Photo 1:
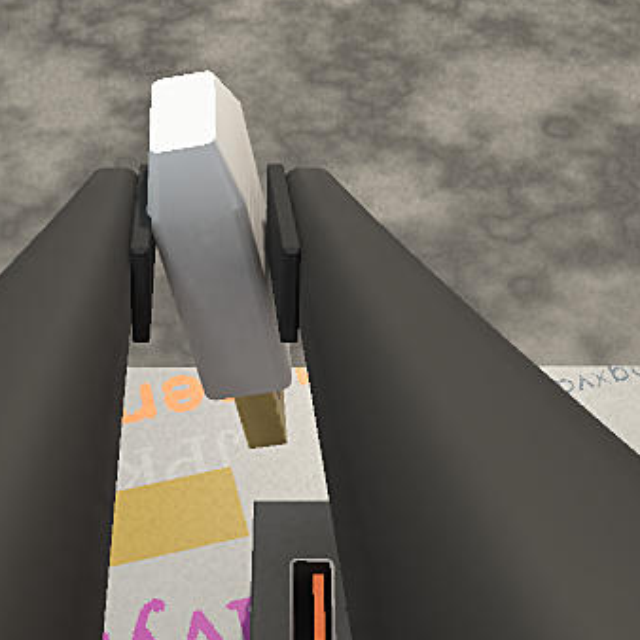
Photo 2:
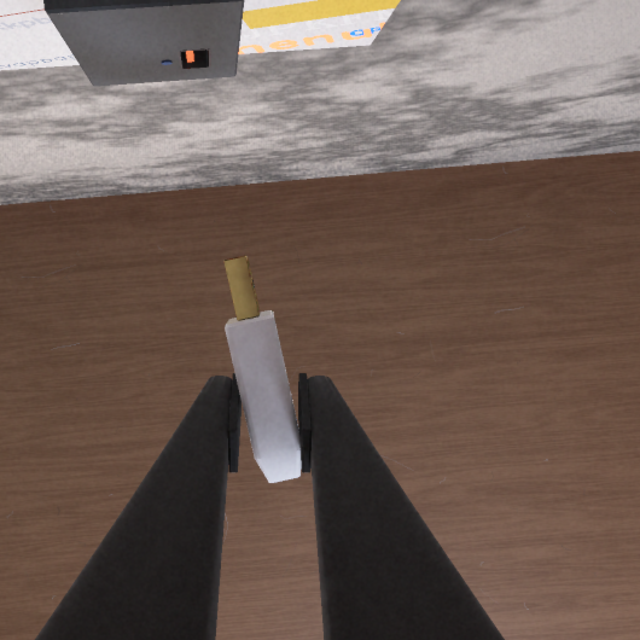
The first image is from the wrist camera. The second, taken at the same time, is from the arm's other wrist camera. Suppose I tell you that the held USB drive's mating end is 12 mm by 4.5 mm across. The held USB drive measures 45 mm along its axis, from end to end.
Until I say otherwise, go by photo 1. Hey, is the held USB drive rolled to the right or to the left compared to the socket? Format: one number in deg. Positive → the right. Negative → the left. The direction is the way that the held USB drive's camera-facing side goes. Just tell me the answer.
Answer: +3.9
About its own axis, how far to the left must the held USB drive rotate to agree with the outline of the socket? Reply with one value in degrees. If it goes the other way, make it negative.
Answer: +3.9
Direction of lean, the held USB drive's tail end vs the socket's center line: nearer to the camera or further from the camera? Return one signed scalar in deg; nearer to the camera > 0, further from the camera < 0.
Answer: -0.5
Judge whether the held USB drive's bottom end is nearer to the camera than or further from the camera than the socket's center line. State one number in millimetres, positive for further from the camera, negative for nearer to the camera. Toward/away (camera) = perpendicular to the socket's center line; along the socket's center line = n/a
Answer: +3
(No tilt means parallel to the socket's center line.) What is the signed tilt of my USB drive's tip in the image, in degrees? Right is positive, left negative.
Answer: 7.7°
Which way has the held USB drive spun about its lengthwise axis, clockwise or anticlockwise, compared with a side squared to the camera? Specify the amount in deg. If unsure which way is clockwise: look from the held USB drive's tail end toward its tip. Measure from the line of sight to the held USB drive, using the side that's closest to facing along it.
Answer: Clockwise, 9.8°
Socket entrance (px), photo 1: (312, 604)
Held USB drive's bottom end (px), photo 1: (265, 406)
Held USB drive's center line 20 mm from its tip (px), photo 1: (232, 287)
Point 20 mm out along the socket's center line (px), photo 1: (308, 515)
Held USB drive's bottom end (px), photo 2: (236, 257)
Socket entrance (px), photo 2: (195, 59)
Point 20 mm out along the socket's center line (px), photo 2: (204, 167)
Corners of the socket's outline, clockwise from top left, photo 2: (180, 51), (208, 49), (209, 67), (182, 68)
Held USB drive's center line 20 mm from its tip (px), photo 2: (258, 355)
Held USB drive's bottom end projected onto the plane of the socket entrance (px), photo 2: (219, 61)
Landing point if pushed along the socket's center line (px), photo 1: (278, 584)
